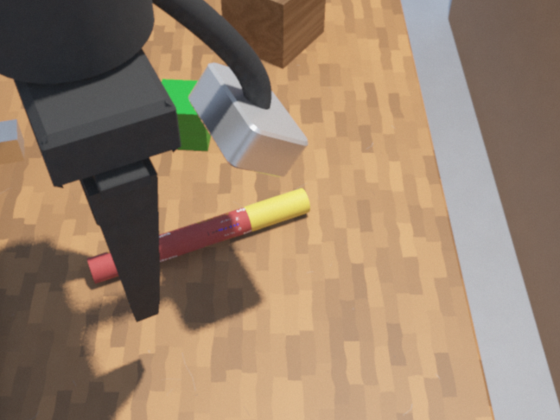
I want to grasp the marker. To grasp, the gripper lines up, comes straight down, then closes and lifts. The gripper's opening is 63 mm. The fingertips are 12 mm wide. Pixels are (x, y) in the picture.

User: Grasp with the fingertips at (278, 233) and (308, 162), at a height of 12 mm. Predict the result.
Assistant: It slips out of the fingers as they lift.
